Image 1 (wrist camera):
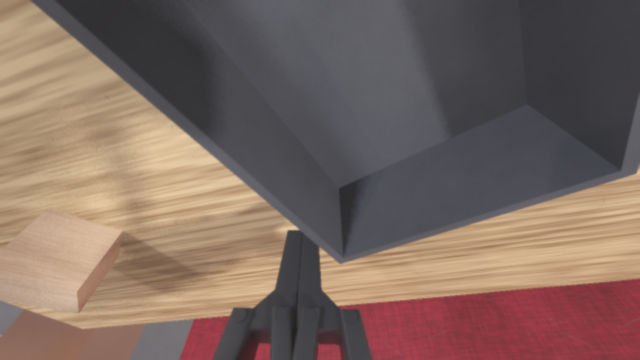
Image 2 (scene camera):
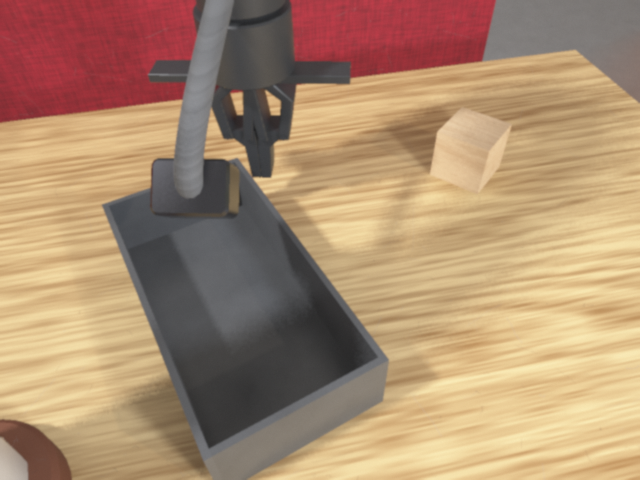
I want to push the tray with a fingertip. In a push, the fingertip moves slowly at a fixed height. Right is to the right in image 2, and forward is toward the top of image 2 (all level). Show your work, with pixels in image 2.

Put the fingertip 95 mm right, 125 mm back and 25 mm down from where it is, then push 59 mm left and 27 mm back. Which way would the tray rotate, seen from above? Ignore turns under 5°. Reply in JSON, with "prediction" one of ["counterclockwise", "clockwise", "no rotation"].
Center of mass: [232, 301]
Path: [397, 317] to [305, 355]
Looking along the push, its line passes 53 mm left of the center of mass.
Pushing on the left turns it clockwise.
Answer: {"prediction": "clockwise"}
